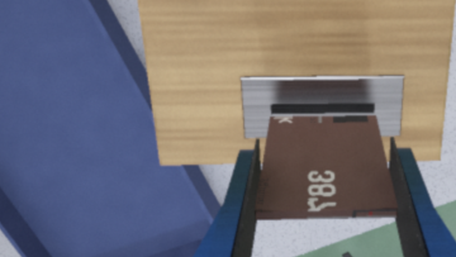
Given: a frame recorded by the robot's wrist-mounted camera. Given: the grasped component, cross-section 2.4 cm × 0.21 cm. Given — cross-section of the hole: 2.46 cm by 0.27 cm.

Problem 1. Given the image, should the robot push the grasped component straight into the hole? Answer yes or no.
Yes. It's lined up and straight, so guide it straight in.
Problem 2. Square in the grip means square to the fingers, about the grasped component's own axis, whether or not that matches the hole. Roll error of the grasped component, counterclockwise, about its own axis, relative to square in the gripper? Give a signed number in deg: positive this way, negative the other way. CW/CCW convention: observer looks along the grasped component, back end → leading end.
0
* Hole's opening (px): (322,108)
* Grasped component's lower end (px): (323,119)
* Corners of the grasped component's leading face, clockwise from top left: (270,115), (376,114), (375,122), (270,124)
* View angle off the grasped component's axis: 30°
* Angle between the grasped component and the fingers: 0°
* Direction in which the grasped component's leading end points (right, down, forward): [-0.03, -0.36, 0.93]
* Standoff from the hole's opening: 5.1 mm
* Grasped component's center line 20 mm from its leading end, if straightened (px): (325,172)
